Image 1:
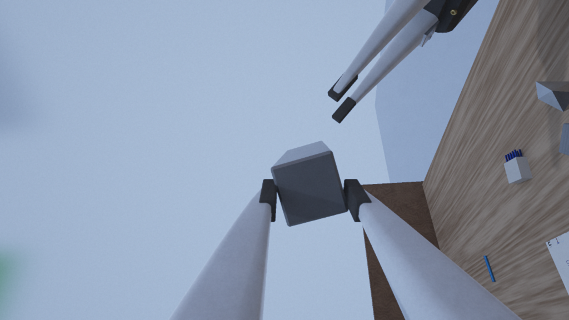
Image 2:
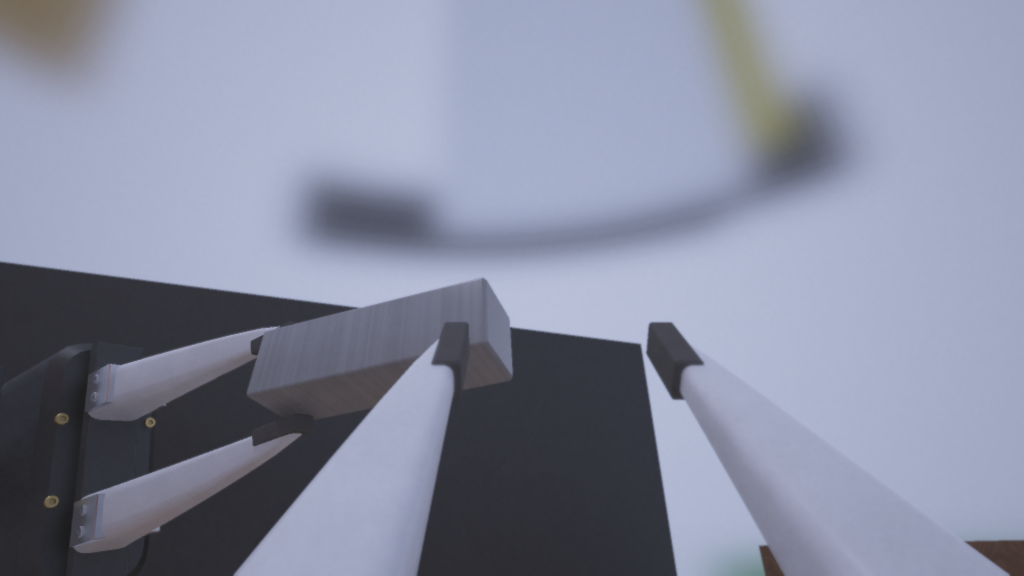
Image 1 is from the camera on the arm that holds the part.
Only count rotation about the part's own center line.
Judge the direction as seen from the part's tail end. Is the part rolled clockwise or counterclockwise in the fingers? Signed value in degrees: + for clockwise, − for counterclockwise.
-16.5

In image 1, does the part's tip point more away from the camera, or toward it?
away

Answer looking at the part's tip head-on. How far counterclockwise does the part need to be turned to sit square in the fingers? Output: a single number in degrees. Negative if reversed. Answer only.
+16.5
